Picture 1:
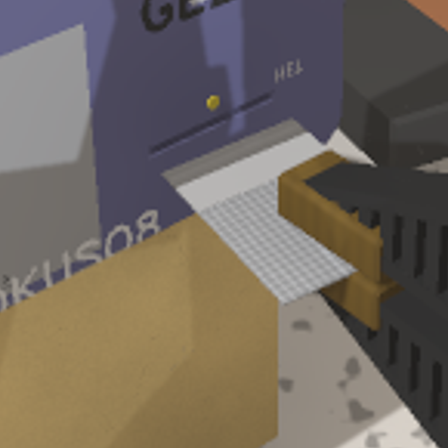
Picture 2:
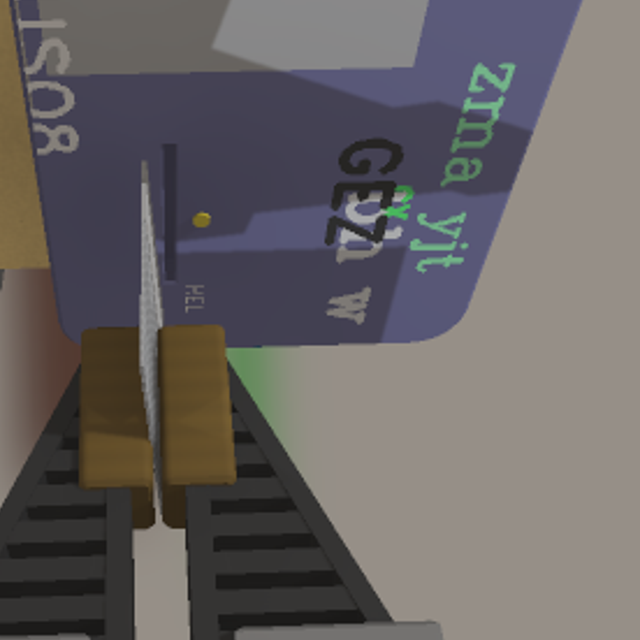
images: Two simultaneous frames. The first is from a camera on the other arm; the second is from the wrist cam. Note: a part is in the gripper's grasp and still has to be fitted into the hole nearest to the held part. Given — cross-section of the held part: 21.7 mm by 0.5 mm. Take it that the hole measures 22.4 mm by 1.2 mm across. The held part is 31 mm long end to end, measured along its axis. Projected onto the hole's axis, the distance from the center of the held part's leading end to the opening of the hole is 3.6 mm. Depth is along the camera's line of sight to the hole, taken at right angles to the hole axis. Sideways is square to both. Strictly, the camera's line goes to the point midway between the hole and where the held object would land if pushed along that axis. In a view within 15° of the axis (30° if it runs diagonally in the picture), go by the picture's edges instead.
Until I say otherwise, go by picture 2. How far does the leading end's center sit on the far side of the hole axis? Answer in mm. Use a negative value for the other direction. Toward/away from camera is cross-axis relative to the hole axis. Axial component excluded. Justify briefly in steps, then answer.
Picture 2: leading end at (153, 241), hole at (169, 219)
Picture 1: leading end at (228, 146), hole at (213, 123)
Let g be the gap along the axis, d the offset away from picture 2's camera, and s the offset to the right in picture 2
s ≈ -2.0 mm
In picture 2 it looks 2.4 mm out along the axis: 0.72 g + 0.7 d + 0.01 s = 2.4
In picture 1 it looks 1.5 mm across the axis (down is positive): -0.75 d - 0.67 s = 1.5
Solving: g = 3.6 mm, d = -0.2 mm
Final answer: -0.2
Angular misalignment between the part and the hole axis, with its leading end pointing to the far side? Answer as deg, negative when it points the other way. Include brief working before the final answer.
Leading end at (153, 241)
30 mm back along its center line: (152, 442)
If it were straight, that would be at (161, 468)
The difference has a component of 23.5 px to the near side
At about 5.35 px/mm, that's 23.5 / 5.35 = 4.4 mm
Its back end leans asin(4.4 / 30) = 8° that way, so its leading end points to the far side
Final answer: 8
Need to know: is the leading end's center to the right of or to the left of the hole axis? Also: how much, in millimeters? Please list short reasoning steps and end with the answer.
Leading end at (153, 241), hole at (169, 219)
Gap along the axis ≈ 3.6 mm
Pushed straight in, it lands at (152, 218)
Its miss has a component of 17.1 px left
Scale that way ≈ 8.58 px/mm
Offset = 17.1 / 8.58 = 2.0 mm
Final answer: 2.0 mm left
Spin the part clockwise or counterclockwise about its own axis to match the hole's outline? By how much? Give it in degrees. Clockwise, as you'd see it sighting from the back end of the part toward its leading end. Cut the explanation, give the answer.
4 degrees clockwise
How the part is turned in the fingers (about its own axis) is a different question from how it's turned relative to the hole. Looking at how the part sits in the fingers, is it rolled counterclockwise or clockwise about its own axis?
counterclockwise
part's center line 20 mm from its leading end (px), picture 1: (308, 224)
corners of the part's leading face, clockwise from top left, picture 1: (164, 171), (290, 119), (290, 122), (164, 174)
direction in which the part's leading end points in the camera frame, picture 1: [-0.43, -0.41, 0.80]
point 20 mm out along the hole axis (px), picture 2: (176, 357)
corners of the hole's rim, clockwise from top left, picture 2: (163, 146), (174, 145), (175, 282), (165, 282)
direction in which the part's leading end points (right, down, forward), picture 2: [-0.02, -0.74, 0.67]
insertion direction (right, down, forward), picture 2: [-0.04, -0.83, 0.56]
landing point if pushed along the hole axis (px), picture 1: (212, 135)
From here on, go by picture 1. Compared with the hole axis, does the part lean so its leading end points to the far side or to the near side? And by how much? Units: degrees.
5 degrees to the far side
